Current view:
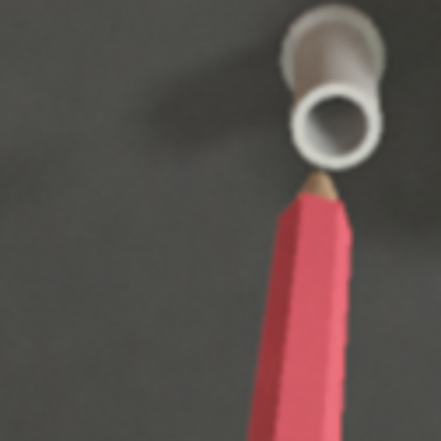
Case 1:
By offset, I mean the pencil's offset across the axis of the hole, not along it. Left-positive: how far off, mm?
2.7 mm

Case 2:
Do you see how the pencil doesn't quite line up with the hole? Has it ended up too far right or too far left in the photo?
It's ended up too far left.

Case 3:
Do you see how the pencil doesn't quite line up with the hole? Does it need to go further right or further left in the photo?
It needs to go further right.

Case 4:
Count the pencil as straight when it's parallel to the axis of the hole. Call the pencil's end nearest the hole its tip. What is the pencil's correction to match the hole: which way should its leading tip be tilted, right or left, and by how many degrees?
Left, 3 degrees
